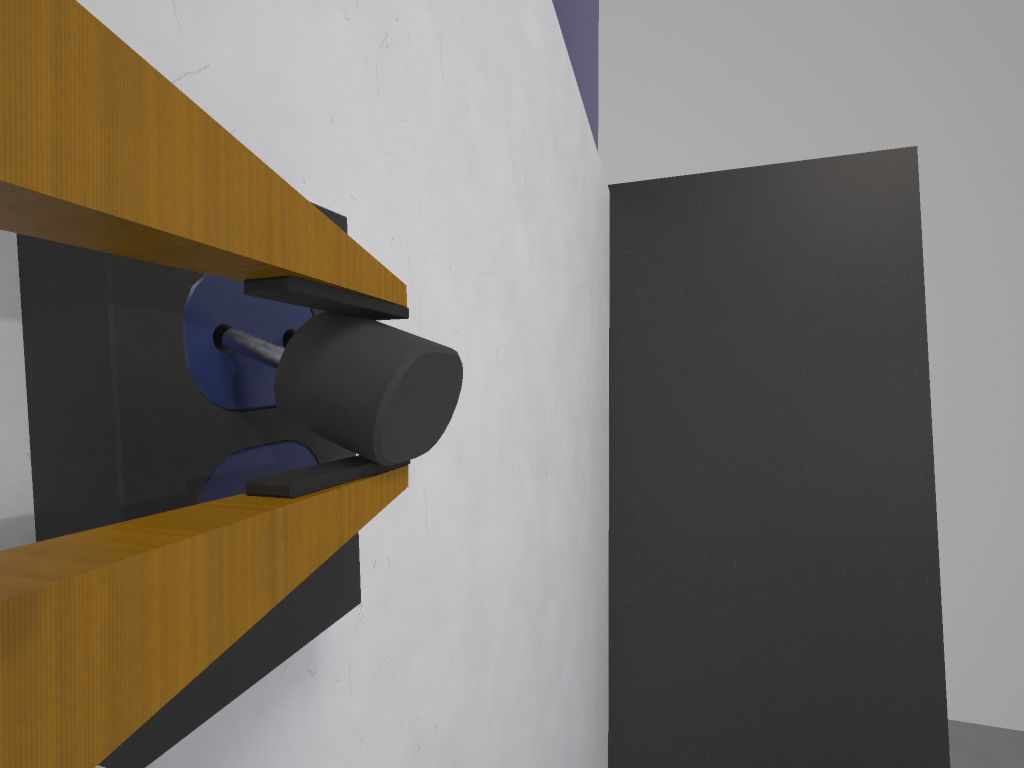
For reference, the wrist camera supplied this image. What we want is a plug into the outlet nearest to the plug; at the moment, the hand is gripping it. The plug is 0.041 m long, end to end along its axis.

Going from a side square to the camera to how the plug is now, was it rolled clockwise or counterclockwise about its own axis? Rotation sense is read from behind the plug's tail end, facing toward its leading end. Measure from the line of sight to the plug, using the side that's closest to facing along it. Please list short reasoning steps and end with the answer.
Across its leading end, its midline runs from (261, 349) to (266, 331)
Square to the camera, that would run from (260, 349) to (268, 332)
So it's rolled about 12° counterclockwise
Answer: counterclockwise
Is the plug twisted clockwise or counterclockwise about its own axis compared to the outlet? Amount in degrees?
clockwise, 3 deg
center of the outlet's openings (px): (261, 340)
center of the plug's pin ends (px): (264, 340)
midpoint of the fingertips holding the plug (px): (391, 386)
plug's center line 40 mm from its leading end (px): (421, 404)
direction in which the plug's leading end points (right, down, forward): [-0.90, -0.34, 0.26]
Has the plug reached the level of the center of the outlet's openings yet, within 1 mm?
yes
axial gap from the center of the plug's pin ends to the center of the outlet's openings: 1.0 mm
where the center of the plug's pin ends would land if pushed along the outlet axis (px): (260, 340)
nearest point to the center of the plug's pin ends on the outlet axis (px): (264, 340)
